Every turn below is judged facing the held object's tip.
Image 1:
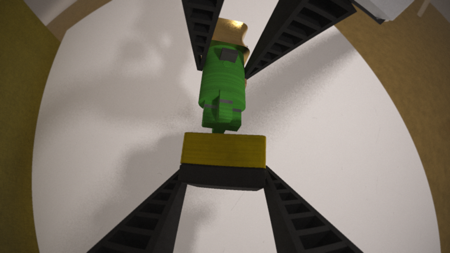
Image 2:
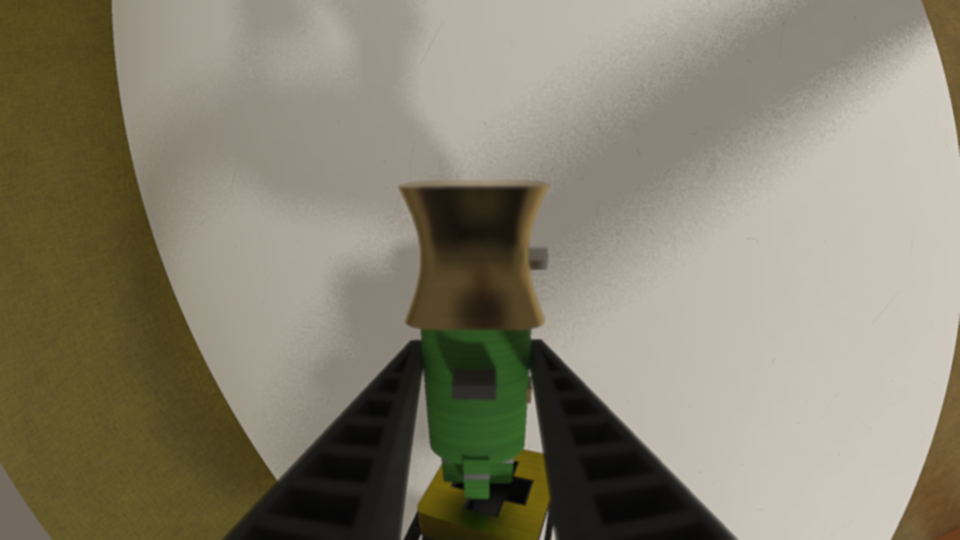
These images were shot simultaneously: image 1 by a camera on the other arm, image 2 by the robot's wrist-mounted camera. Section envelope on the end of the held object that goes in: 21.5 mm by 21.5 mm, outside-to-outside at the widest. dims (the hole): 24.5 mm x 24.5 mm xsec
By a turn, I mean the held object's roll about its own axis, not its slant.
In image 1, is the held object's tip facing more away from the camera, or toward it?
Toward
